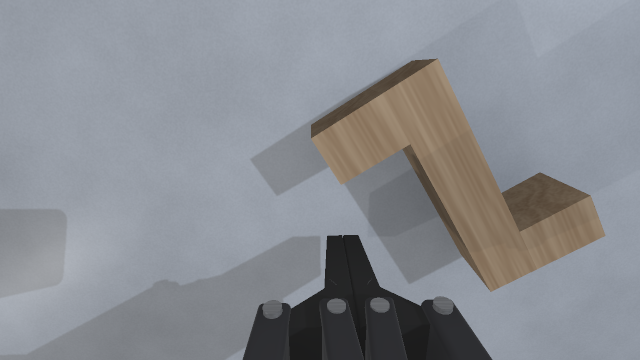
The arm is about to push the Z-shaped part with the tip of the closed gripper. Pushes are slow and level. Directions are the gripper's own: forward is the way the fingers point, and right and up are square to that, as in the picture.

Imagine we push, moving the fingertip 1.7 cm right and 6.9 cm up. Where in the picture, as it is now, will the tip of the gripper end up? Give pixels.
[403, 51]

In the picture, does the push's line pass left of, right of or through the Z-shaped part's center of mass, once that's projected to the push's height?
Left of it

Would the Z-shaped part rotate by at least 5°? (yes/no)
yes

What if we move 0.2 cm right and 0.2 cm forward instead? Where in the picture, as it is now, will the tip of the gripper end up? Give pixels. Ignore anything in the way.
[347, 254]

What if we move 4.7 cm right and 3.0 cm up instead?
[483, 177]

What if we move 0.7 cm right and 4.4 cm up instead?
[365, 138]

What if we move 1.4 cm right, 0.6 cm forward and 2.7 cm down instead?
[374, 305]
